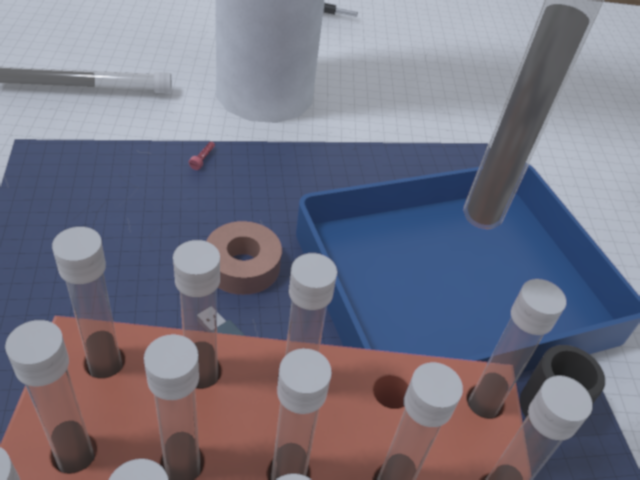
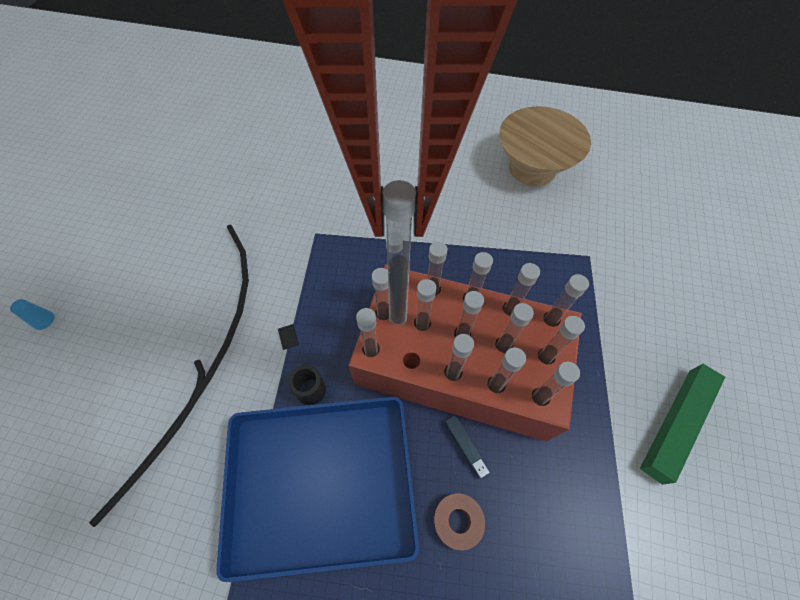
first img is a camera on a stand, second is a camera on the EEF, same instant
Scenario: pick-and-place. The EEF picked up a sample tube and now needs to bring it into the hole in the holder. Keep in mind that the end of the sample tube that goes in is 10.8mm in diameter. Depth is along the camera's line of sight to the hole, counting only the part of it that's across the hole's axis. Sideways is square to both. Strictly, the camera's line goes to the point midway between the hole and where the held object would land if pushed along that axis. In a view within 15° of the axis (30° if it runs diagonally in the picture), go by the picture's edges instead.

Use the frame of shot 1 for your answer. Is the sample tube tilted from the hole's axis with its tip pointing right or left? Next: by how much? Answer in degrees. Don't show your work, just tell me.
1 degree left

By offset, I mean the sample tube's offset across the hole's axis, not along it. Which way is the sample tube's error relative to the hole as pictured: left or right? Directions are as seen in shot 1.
Right

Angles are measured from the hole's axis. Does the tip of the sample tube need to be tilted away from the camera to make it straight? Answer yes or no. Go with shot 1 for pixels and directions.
no

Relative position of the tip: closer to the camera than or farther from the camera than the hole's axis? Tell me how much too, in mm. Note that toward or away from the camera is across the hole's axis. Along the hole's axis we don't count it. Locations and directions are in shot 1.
8.4 mm farther

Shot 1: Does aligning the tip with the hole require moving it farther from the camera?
No
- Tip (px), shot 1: (482, 215)
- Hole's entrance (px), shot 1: (392, 391)
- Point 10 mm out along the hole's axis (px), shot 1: (397, 375)
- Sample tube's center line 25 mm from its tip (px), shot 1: (512, 144)
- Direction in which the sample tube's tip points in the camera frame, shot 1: [-0.12, 0.66, 0.75]
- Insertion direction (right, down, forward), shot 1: [-0.11, 0.68, 0.72]
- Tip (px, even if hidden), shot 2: (398, 318)
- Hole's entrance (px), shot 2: (411, 360)
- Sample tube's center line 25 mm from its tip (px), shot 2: (398, 297)
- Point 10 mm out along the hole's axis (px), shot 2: (411, 355)
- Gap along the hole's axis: 82.1 mm
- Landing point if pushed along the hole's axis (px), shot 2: (398, 363)
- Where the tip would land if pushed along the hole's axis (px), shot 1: (418, 380)
